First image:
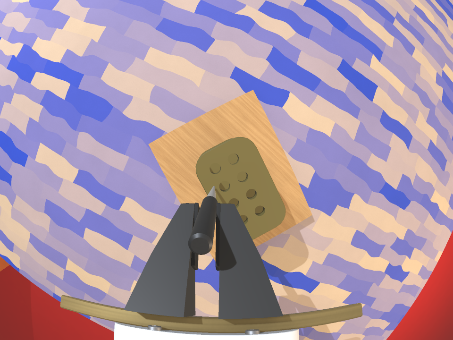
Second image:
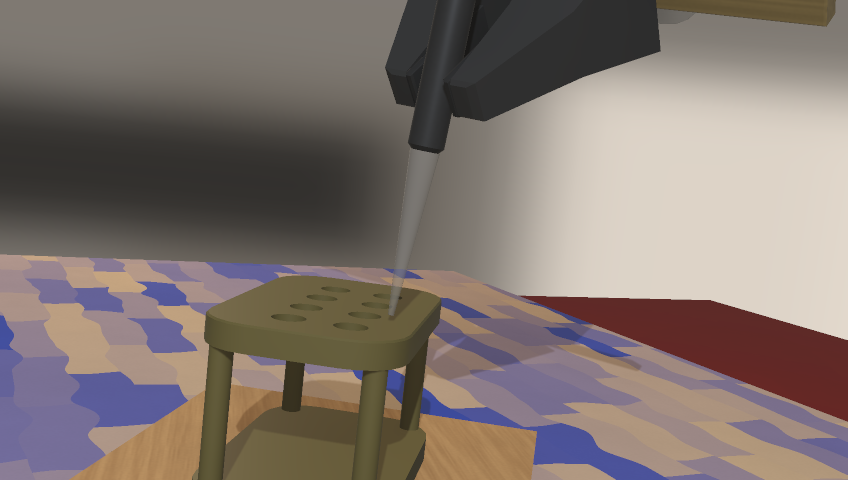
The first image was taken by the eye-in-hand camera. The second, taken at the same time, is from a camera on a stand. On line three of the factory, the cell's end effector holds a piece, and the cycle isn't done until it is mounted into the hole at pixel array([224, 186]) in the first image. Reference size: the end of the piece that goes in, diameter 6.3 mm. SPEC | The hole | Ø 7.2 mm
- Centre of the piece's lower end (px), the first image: (213, 187)
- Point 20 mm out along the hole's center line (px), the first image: (227, 192)
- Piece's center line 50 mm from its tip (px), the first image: (207, 212)
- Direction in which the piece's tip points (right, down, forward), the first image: [0.00, -0.15, 0.99]
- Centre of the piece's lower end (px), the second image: (390, 314)
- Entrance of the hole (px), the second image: (364, 315)
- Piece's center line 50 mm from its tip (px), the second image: (439, 81)
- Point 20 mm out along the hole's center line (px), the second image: (374, 224)
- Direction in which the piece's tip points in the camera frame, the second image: [-0.20, 0.97, 0.13]
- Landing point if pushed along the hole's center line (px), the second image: (390, 321)
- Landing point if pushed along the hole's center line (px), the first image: (213, 186)
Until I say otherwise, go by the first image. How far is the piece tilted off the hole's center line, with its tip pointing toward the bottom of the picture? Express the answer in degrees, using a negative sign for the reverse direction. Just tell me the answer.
-3
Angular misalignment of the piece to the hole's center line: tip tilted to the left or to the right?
Right
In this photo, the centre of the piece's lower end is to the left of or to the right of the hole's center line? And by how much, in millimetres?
Left, 7.0 mm
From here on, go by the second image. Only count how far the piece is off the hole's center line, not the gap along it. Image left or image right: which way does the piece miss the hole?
Image right
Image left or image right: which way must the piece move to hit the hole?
Image left
